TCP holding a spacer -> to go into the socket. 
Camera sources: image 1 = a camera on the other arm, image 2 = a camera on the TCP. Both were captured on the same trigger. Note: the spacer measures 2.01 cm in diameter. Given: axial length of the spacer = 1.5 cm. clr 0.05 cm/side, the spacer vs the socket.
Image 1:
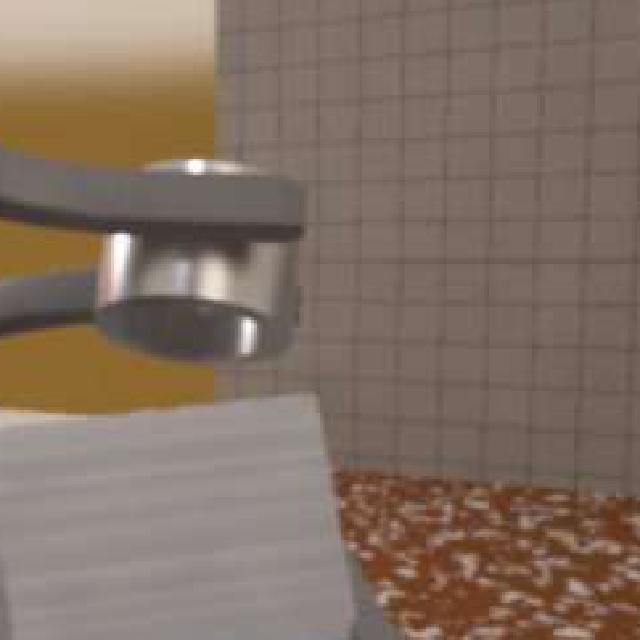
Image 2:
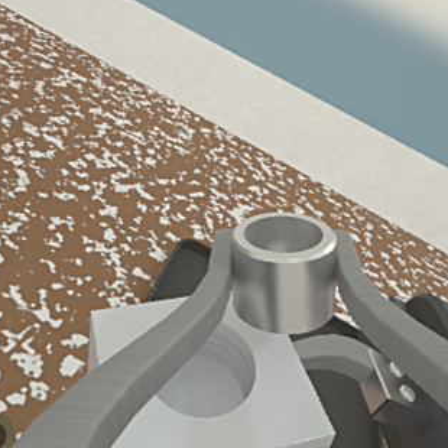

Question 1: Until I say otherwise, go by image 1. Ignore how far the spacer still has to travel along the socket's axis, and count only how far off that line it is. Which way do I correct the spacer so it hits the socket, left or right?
left
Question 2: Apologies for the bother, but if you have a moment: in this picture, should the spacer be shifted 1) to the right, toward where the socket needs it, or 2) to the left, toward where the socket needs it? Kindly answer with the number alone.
2
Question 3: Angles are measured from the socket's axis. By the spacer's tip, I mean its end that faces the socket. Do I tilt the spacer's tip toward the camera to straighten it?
No.
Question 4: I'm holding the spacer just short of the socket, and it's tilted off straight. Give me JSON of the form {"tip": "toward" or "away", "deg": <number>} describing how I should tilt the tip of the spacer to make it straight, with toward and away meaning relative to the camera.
{"tip": "away", "deg": 10}
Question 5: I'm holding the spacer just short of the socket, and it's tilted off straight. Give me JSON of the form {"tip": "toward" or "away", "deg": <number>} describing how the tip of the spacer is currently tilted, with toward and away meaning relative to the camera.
{"tip": "toward", "deg": 10}
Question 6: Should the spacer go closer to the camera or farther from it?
Farther
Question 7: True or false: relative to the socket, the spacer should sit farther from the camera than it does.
True
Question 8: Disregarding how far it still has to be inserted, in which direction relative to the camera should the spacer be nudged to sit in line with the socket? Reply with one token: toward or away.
away
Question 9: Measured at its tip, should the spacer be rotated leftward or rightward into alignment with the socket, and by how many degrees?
Rightward, 15°
